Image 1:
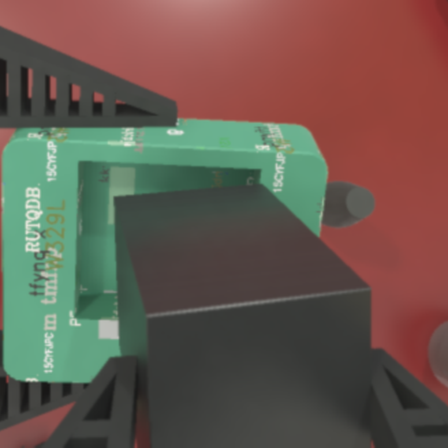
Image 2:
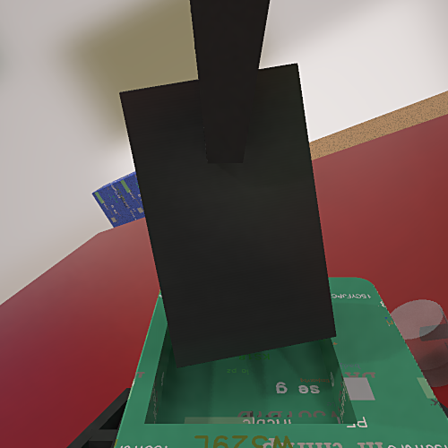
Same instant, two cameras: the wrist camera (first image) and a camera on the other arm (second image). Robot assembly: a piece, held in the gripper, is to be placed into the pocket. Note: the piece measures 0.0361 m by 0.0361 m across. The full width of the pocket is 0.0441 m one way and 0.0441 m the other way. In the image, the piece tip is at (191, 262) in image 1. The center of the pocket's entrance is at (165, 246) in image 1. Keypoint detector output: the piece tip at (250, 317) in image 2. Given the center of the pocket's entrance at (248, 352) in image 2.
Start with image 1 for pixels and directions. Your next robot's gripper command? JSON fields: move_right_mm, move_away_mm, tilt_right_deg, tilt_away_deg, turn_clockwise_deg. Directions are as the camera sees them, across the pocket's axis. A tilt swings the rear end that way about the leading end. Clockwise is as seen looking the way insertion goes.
{"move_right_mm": -6.3, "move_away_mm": -0.9, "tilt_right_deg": -10, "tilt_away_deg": 10, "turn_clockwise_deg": 4}
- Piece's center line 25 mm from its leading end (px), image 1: (214, 309)
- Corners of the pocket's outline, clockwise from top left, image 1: (78, 160), (261, 169), (245, 324), (73, 319)
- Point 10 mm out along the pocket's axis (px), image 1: (164, 268)
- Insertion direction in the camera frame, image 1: [-0.05, -0.27, 0.96]
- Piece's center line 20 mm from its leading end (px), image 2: (237, 244)
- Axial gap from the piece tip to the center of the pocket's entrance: 6.1 mm
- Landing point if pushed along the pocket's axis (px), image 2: (249, 336)
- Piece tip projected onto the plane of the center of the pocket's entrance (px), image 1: (190, 248)
